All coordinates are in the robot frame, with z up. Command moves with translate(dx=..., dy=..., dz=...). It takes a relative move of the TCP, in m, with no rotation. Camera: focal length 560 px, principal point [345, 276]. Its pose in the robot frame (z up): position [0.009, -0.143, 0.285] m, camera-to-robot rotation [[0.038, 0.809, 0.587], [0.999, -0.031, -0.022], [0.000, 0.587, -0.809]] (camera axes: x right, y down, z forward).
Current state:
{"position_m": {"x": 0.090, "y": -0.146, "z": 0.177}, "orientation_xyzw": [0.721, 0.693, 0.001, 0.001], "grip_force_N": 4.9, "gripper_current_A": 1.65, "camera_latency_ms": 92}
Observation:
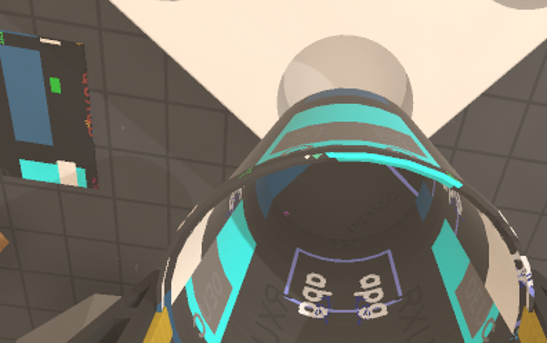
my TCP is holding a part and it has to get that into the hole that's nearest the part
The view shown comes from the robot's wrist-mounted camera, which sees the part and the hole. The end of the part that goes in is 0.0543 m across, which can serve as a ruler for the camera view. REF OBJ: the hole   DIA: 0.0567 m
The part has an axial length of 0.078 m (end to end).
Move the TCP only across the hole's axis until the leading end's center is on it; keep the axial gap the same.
translate(dx=0.000, dy=0.000, dz=0.000)
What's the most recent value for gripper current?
1.65 A
